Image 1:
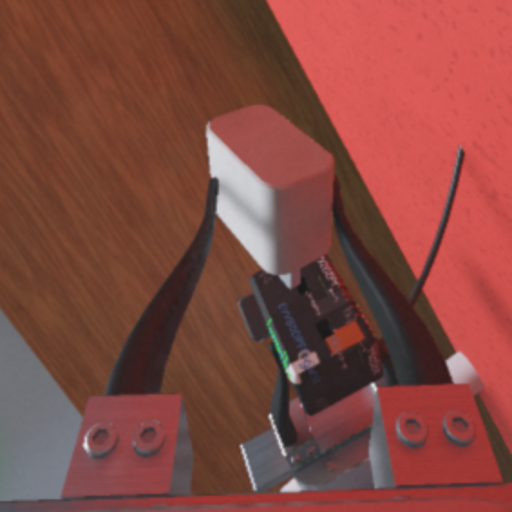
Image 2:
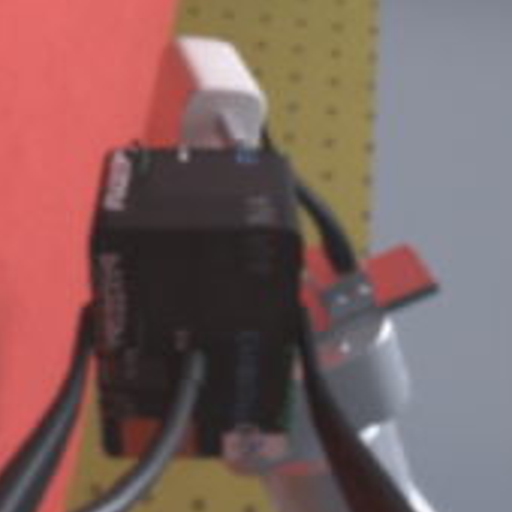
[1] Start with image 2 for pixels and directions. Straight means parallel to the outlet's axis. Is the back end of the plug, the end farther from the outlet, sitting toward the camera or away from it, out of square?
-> Toward the camera
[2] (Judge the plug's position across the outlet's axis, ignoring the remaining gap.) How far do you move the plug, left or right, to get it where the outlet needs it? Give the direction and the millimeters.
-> 9.6 mm left
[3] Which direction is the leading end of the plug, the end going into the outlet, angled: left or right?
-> right
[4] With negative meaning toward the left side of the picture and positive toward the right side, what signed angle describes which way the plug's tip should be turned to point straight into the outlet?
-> -13°
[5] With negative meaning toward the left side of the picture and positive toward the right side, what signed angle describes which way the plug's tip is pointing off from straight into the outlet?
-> +13°
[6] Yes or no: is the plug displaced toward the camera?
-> No
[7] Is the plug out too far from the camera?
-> Yes
